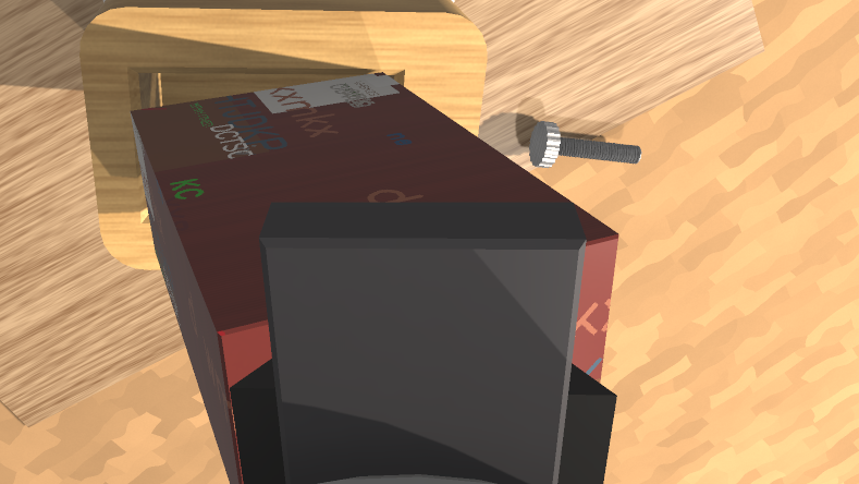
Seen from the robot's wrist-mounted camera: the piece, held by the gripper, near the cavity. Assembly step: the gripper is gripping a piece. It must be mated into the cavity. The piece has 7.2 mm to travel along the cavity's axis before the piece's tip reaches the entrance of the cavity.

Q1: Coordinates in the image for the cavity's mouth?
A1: [269, 148]
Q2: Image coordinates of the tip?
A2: [269, 161]
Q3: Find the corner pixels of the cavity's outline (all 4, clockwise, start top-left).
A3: [137, 75], [395, 77], [386, 212], [149, 216]
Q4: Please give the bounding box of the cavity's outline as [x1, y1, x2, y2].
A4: [137, 75, 395, 216]
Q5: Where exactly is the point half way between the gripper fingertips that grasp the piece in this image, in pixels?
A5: [419, 336]
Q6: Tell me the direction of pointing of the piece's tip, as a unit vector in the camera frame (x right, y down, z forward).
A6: [-0.36, -0.41, 0.84]
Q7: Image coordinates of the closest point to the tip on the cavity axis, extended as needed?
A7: [270, 161]
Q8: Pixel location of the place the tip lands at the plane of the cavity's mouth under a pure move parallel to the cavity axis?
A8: [268, 148]
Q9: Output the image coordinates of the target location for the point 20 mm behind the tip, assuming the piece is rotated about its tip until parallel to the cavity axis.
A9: [270, 200]
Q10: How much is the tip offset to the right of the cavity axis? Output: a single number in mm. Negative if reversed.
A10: -0.3
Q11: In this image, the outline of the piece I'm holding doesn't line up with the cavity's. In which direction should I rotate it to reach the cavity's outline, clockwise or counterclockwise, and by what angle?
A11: Clockwise, 5°.
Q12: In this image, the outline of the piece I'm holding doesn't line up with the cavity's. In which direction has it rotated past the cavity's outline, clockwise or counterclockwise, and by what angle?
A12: Counterclockwise, 5°.
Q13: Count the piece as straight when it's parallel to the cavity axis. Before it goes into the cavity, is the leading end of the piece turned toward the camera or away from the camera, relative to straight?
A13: away
